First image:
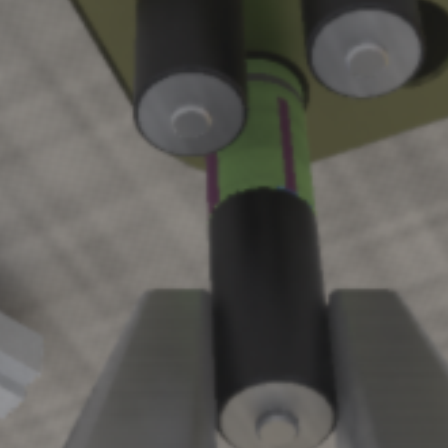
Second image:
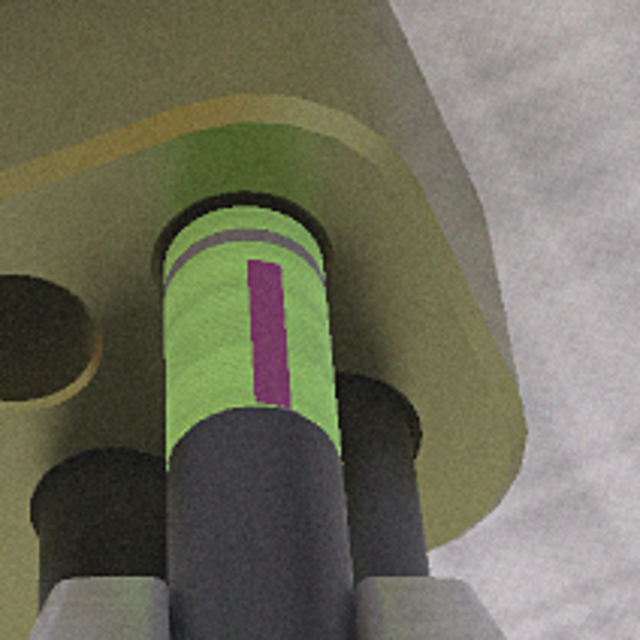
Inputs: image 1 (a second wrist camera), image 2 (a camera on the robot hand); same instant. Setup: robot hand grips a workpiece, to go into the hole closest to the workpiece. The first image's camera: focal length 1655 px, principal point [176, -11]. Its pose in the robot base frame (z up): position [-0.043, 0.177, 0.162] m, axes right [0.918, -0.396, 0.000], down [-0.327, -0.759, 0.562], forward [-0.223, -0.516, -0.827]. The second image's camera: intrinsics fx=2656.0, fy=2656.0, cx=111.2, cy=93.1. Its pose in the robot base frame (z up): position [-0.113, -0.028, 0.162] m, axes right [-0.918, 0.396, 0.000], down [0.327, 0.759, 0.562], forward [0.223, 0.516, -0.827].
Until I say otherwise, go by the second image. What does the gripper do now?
It's lined up and straight, so slide it straight in.
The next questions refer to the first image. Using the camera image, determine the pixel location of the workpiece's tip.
[252, 96]
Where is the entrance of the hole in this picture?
[253, 95]
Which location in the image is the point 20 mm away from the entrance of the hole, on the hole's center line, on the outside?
[261, 222]
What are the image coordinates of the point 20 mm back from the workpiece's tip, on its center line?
[262, 225]
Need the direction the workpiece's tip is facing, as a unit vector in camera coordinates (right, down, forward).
[-0.01, -0.57, 0.82]
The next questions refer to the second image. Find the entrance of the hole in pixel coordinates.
[242, 264]
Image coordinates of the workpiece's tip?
[243, 267]
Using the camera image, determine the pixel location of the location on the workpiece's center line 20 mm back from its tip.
[254, 470]
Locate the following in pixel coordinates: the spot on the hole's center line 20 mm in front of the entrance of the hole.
[255, 469]
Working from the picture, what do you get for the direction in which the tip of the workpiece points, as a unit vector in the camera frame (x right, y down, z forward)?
[0.01, -0.55, 0.83]
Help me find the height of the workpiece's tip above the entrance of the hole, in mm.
0.2
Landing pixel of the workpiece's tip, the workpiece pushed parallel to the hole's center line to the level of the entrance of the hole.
[243, 265]
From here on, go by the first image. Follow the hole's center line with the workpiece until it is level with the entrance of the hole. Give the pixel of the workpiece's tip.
[252, 94]
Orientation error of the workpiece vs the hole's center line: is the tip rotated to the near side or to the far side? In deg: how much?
1 deg to the near side
